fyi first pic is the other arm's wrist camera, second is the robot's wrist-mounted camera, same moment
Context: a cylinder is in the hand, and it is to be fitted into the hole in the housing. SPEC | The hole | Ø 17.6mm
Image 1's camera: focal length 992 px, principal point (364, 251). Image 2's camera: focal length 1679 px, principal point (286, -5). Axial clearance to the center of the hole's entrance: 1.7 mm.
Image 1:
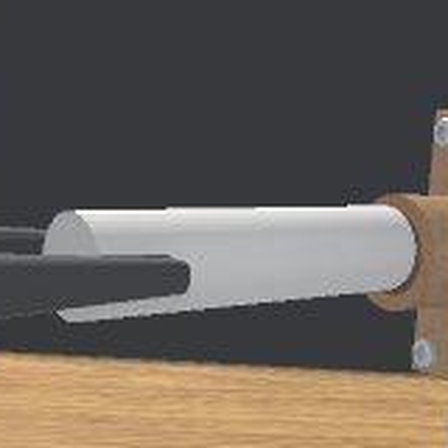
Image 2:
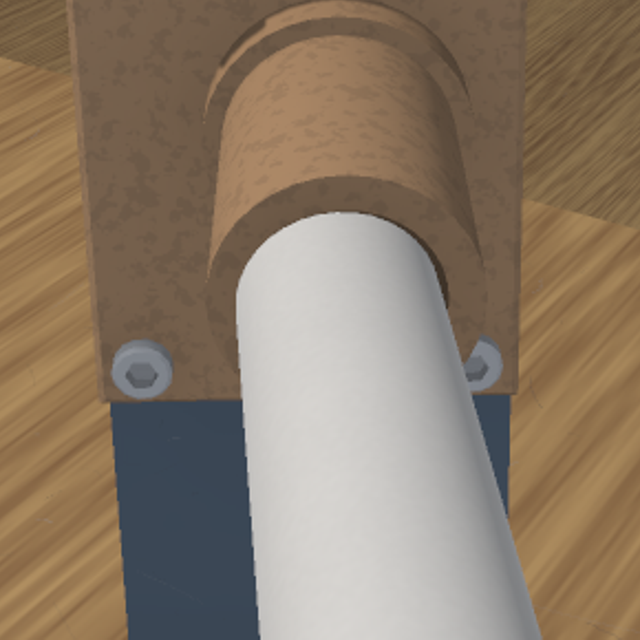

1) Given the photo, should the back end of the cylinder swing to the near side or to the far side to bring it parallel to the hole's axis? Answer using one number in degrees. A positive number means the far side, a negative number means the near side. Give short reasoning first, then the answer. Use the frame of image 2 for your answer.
If it were straight, the cylinder would be seen about 31° from end-on
It's seen about 32° from end-on
Its back end leans 32 - 31 = 1° to the far side, so its leading end points to the near side
So: -1
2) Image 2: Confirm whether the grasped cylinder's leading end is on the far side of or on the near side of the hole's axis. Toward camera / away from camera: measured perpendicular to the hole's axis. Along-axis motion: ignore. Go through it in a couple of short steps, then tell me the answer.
Image 2: leading end at (337, 302), hole at (346, 301)
Image 1: leading end at (383, 247), hole at (392, 252)
Let g be the gap along the axis, d the offset away from image 2's camera, and s the offset to the right in image 2
s ≈ -0.7 mm
In image 2 it looks 0.1 mm out along the axis: 0.52 g + 0.86 d = 0.1
In image 1 it looks 1.6 mm out along the axis: 0.73 g + 0.1 d - 0.68 s = 1.6
Solving: g = 1.7 mm, d = -0.9 mm
So: Near side
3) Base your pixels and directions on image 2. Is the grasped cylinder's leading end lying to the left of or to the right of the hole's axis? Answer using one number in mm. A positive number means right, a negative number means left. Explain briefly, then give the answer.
Leading end at (337, 302), hole at (346, 301)
Gap along the axis ≈ 1.7 mm
Pushed straight in, it lands at (337, 292)
Its miss has a component of 8.5 px left
Scale that way ≈ 11.68 px/mm
Offset = 8.5 / 11.68 = 0.7 mm
So: -0.7
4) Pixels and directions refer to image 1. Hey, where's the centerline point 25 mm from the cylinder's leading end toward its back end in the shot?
(293, 253)
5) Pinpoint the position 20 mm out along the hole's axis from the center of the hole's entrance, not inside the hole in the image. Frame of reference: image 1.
(316, 254)
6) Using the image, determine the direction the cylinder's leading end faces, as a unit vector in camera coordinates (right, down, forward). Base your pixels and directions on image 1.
[0.70, -0.04, 0.71]
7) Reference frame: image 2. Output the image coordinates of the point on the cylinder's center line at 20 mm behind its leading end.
(364, 448)
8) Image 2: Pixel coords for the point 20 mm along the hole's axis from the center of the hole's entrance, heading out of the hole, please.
(353, 442)
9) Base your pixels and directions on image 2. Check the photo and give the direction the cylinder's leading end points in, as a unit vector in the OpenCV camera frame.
[-0.07, -0.37, 0.93]
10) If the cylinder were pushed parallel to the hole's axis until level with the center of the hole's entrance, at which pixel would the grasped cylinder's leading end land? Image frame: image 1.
(389, 247)
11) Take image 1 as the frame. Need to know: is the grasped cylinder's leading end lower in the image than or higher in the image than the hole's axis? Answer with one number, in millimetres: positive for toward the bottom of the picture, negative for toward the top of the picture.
-1.0
